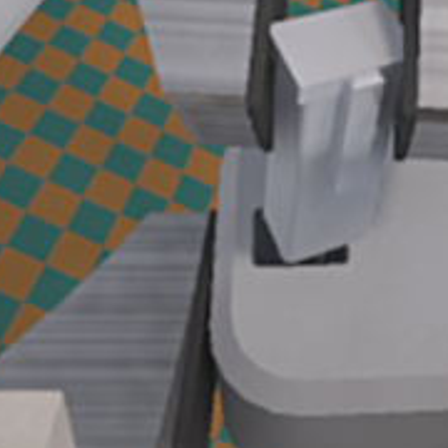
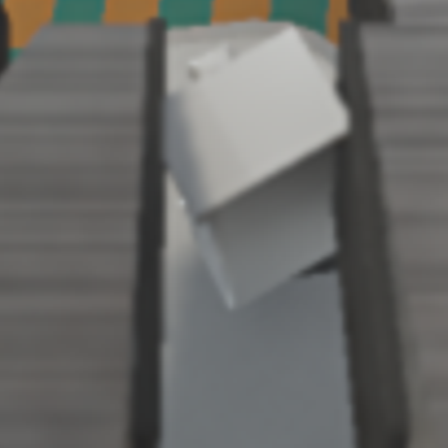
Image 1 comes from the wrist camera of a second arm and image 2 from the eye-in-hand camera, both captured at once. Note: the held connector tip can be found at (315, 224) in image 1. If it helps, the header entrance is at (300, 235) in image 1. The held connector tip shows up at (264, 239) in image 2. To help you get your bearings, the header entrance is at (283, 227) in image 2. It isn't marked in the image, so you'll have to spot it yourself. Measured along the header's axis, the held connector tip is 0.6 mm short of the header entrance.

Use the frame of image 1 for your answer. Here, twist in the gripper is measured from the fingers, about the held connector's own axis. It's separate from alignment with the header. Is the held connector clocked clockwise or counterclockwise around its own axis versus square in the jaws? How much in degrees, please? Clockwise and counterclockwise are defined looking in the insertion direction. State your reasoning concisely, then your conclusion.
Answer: Across its tip, its midline runs from (273, 238) to (355, 210)
Square in the fingers, that would run from (270, 218) to (359, 229)
So it's rolled about 28° counterclockwise
Final answer: 28° counterclockwise
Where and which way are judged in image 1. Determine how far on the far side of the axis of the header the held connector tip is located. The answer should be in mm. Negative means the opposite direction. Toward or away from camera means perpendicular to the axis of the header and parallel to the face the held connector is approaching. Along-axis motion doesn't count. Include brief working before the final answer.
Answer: Image 1: tip at (315, 224), header at (300, 235)
Image 2: tip at (264, 239), header at (283, 227)
Let g be the gap along the axis, d the offset away from image 1's camera, and s the offset to the right in image 1
s ≈ 1.5 mm
In image 1 it looks 1.0 mm out along the axis: 0.57 g + 0.82 d - 0.01 s = 1.0
In image 2 it looks -1.2 mm out along the axis: 0.23 g - 0.91 d - 0.35 s = -1.2
Solving: g = 0.5 mm, d = 0.9 mm
Final answer: 0.9
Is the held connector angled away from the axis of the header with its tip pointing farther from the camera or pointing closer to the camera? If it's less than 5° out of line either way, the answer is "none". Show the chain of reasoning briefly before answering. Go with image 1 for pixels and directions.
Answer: Tip at (315, 224)
20 mm back along its center line: (335, 91)
If it were straight, that would be at (315, 82)
The difference has a component of 7.8 px closer to the camera
At about 8.47 px/mm, that's 7.8 / 8.47 = 0.9 mm
Its rear end leans asin(0.9 / 20) = 3° that way, so its tip points farther from the camera
Final answer: none
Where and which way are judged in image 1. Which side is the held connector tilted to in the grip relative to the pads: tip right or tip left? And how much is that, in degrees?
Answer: 5° left
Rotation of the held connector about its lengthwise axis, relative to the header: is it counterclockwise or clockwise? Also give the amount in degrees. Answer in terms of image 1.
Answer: 21° counterclockwise
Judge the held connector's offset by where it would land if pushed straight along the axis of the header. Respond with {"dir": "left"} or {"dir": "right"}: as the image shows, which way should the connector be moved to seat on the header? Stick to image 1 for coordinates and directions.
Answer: {"dir": "left"}
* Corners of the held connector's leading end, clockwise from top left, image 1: (261, 211), (342, 185), (369, 237), (285, 266)
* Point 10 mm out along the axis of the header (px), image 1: (299, 170)
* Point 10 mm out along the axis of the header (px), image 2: (292, 191)
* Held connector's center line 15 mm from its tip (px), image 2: (255, 176)
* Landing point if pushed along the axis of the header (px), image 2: (264, 241)
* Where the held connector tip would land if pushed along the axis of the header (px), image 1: (315, 227)
